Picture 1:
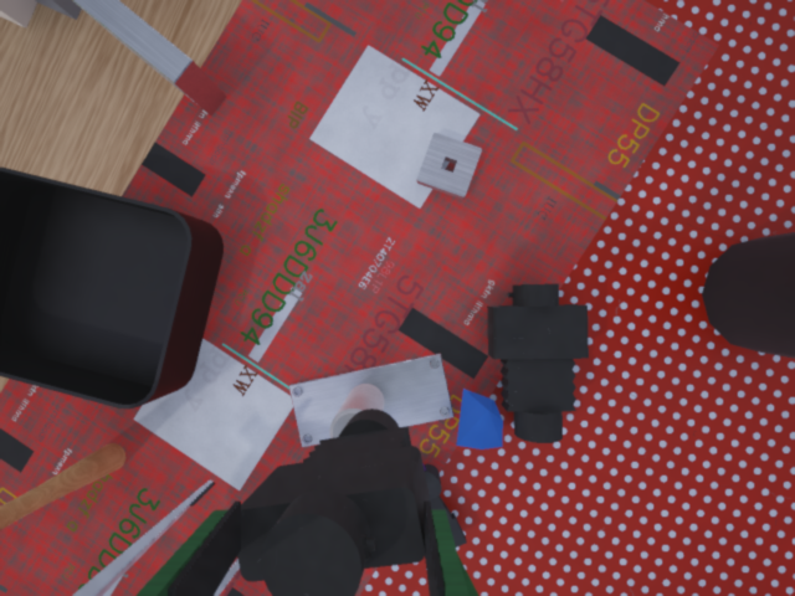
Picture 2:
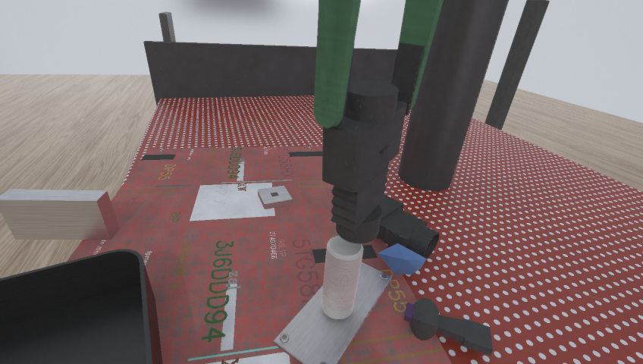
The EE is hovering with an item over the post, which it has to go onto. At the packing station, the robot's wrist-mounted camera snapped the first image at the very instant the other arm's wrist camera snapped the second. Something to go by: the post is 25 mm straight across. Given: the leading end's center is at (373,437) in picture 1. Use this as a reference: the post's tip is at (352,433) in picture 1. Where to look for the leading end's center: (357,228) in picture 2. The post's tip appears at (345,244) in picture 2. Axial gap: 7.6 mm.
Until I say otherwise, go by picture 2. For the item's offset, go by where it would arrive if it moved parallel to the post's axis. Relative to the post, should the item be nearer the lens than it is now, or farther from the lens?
Nearer
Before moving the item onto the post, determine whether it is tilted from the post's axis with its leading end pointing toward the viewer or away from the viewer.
away
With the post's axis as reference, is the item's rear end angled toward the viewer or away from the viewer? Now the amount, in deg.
toward, 3.8 degrees
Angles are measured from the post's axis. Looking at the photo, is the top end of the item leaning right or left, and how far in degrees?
Left, 2.5°
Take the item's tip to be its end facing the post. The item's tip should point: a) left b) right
a
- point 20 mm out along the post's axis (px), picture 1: (346,447)
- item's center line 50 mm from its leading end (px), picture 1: (350,484)
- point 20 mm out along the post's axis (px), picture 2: (348,221)
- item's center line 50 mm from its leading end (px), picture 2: (363,165)
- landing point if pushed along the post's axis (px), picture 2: (355,237)
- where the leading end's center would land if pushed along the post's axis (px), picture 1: (374,432)
